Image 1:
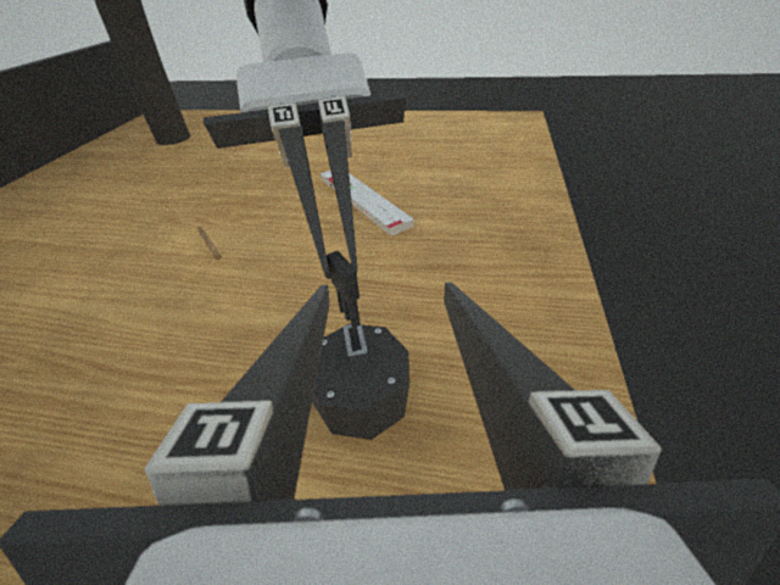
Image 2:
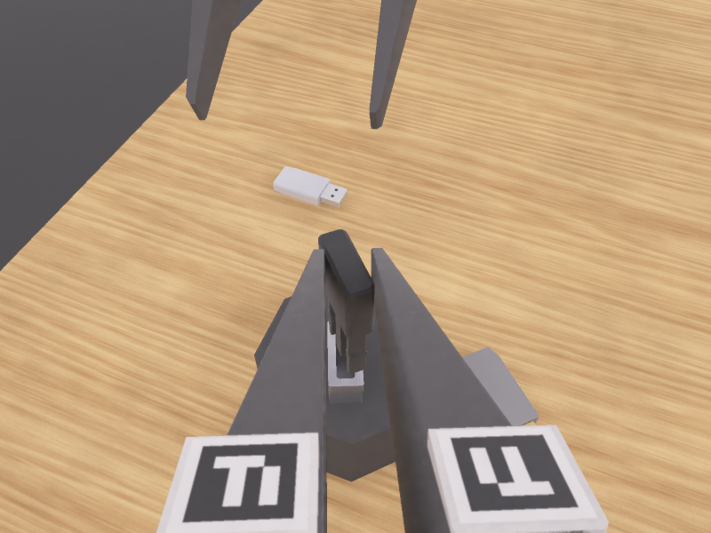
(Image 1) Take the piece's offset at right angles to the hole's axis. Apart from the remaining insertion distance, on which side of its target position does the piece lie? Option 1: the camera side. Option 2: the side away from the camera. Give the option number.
2

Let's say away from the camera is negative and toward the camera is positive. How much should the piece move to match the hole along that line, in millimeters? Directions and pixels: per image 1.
+6.8 mm

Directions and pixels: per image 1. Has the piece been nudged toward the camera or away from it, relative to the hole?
Away from it

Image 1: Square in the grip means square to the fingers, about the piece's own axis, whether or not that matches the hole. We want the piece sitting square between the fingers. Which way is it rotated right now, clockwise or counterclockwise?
Right now it's rotated counterclockwise, by 20°.

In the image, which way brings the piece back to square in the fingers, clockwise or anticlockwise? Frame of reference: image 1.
clockwise

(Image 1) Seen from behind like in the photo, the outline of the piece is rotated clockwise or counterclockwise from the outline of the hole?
counterclockwise

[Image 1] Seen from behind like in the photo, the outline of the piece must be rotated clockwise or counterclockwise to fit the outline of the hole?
clockwise
